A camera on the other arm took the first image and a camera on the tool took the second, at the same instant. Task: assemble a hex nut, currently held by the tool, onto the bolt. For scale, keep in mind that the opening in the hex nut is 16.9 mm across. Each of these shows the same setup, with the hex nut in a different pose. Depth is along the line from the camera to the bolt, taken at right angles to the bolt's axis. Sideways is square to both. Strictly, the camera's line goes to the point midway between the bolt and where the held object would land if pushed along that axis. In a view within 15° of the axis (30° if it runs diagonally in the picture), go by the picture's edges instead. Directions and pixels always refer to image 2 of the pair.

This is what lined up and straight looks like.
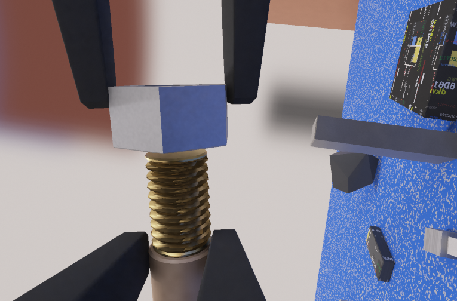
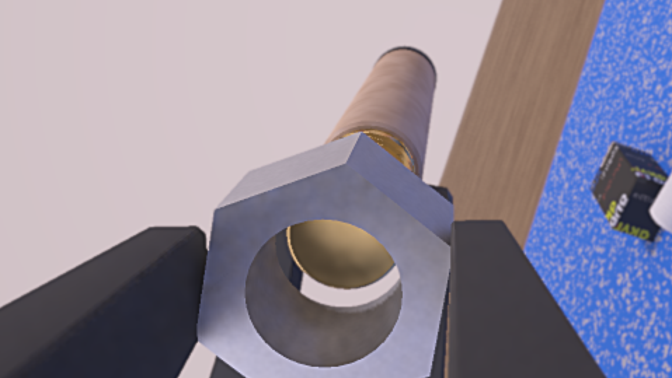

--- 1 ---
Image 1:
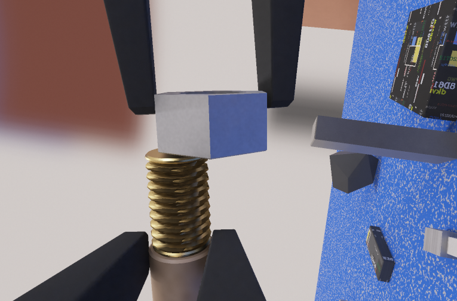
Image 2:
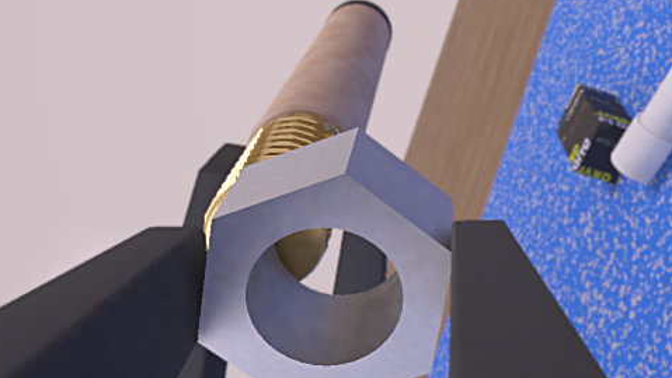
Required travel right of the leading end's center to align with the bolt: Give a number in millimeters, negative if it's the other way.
-8.9
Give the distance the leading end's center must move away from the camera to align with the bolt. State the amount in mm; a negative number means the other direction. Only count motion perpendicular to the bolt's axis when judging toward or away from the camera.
4.0
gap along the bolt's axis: 0.8 mm

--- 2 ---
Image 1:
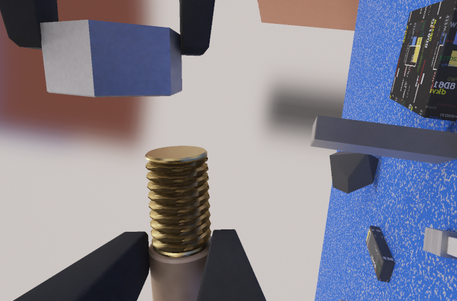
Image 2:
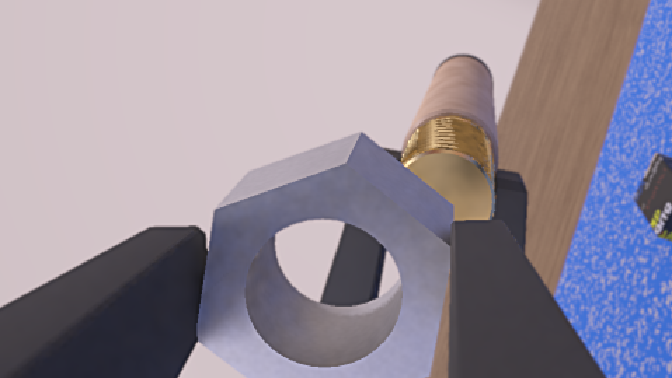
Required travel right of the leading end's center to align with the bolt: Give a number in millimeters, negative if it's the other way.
10.8
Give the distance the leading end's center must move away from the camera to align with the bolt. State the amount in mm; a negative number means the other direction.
-4.4
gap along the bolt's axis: 15.0 mm

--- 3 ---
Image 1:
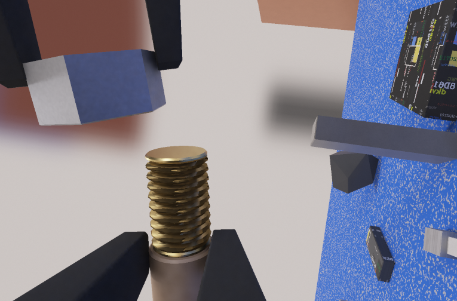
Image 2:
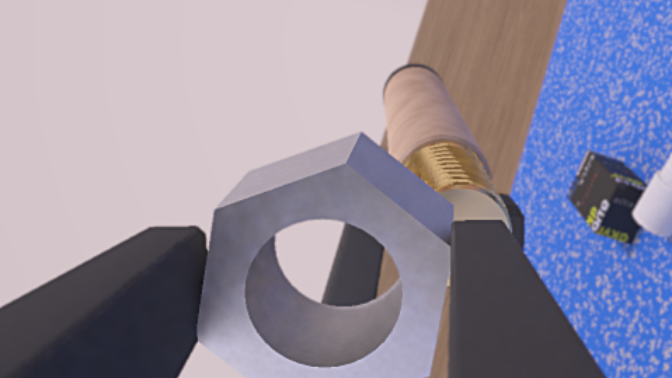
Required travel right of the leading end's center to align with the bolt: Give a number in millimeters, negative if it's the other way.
15.4
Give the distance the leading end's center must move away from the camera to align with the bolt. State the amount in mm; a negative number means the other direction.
5.4
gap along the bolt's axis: 9.6 mm
